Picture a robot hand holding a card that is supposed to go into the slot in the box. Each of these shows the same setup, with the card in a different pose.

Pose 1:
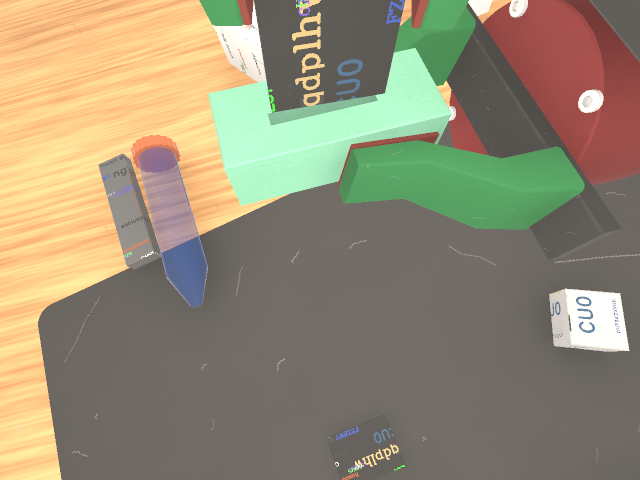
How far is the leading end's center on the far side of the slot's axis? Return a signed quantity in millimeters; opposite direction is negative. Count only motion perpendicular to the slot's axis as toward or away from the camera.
-4

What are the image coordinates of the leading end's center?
(328, 99)

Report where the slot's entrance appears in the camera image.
(323, 107)

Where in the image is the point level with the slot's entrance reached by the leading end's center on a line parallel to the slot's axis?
(327, 121)

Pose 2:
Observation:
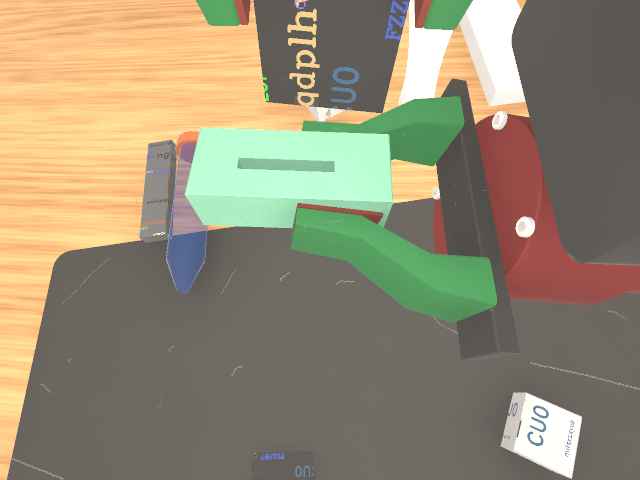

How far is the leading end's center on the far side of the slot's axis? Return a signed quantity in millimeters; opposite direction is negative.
-2

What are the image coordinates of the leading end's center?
(324, 104)

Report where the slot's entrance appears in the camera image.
(286, 164)

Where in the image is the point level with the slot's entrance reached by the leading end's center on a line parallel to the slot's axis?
(322, 168)

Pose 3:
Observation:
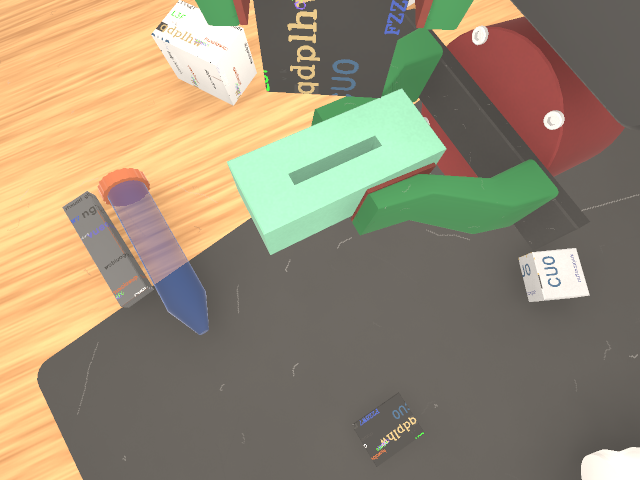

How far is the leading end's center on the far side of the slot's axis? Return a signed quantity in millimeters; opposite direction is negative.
5

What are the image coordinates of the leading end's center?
(324, 91)

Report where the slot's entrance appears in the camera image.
(336, 159)

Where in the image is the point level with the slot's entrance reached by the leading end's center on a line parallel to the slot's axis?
(320, 141)

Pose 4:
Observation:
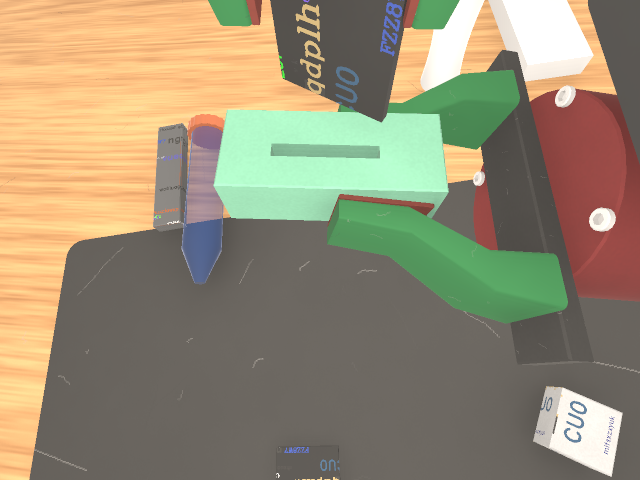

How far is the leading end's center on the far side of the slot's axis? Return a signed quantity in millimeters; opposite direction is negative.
5

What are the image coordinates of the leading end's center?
(332, 97)

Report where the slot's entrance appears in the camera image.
(325, 150)

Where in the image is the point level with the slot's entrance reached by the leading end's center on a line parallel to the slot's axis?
(331, 133)

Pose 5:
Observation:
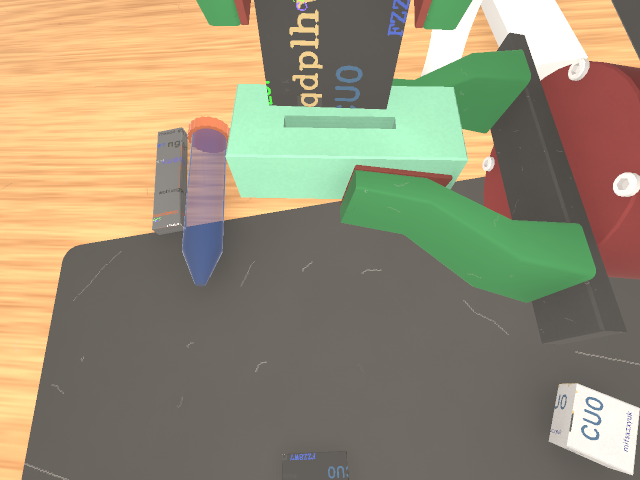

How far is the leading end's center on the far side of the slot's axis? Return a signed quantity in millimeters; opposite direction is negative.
-2

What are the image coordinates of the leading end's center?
(327, 104)

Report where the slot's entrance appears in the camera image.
(339, 122)

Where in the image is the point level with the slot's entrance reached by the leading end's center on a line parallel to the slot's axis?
(327, 129)
